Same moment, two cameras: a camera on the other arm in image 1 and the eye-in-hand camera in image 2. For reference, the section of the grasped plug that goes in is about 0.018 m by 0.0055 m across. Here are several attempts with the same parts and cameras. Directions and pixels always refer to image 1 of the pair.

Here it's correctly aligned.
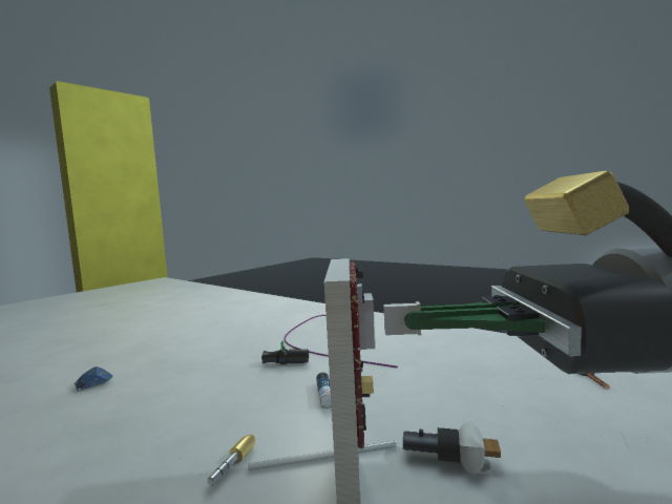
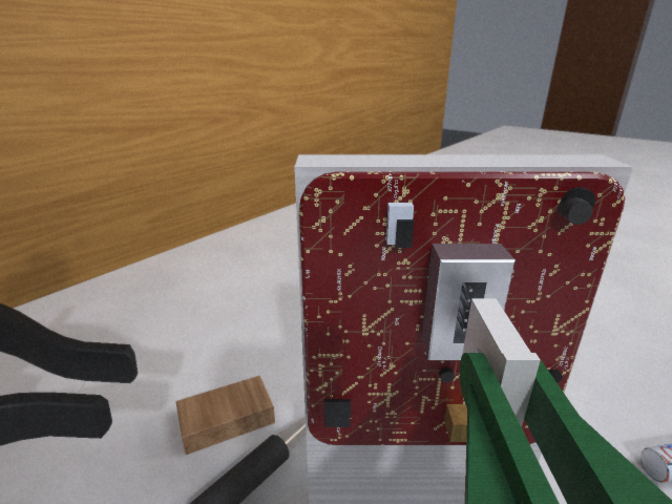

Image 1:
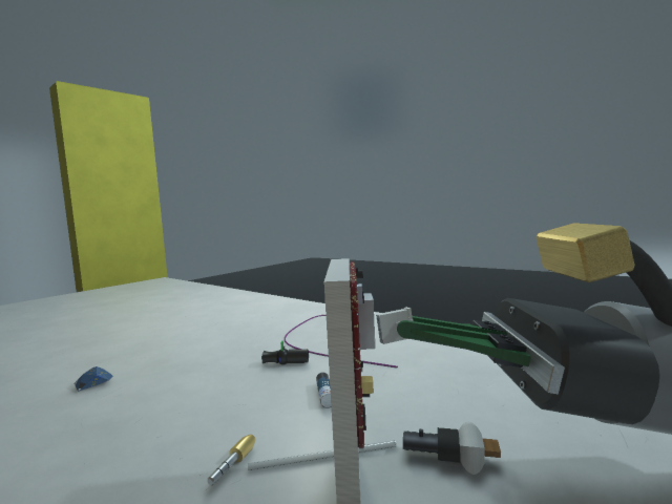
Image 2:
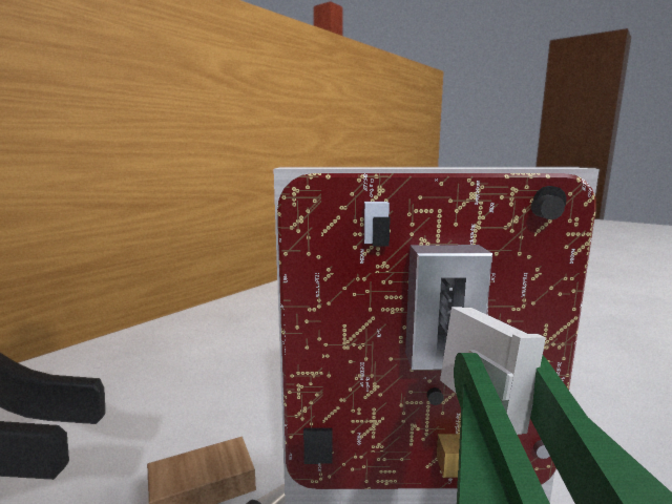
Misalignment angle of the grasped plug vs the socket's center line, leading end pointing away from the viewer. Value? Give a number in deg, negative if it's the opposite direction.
-17

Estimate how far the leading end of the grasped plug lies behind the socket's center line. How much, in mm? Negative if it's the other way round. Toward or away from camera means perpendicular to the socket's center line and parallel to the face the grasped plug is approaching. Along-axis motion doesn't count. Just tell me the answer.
2.1

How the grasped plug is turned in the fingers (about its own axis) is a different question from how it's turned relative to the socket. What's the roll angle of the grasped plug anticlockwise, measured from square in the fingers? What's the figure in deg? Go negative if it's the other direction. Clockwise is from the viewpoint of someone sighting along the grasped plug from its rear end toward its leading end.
-7

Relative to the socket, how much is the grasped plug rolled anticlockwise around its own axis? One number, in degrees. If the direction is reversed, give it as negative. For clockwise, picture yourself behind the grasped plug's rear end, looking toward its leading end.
-7

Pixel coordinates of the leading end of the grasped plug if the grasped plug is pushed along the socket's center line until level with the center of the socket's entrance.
(373, 329)

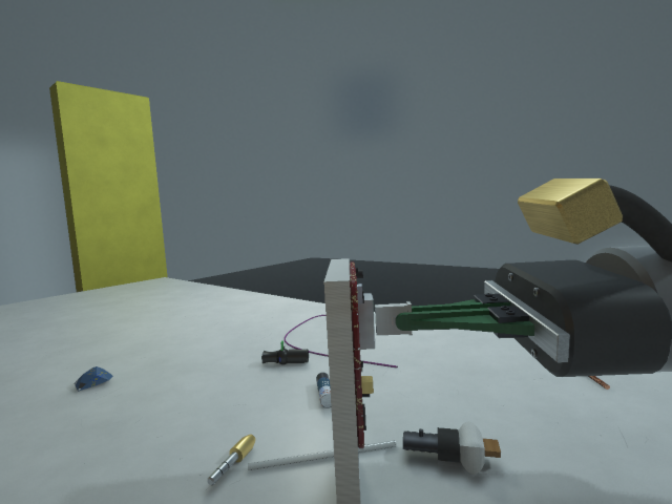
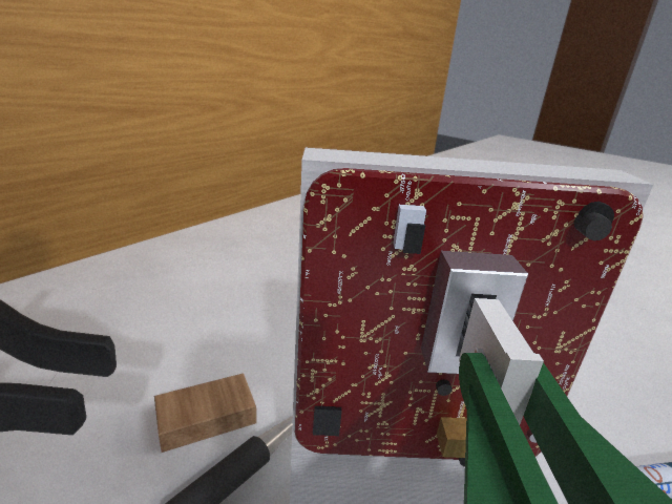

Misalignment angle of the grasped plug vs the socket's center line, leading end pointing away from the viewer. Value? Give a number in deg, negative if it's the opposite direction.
0

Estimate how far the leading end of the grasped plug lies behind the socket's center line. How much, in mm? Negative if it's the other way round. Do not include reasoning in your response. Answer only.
0.1

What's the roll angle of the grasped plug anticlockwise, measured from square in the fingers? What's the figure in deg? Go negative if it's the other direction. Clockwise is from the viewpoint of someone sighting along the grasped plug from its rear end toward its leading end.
-4

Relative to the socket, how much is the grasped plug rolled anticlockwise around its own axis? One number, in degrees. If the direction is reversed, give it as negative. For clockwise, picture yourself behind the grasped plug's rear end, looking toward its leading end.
0

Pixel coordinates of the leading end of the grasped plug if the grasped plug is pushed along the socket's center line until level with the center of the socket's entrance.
(373, 320)
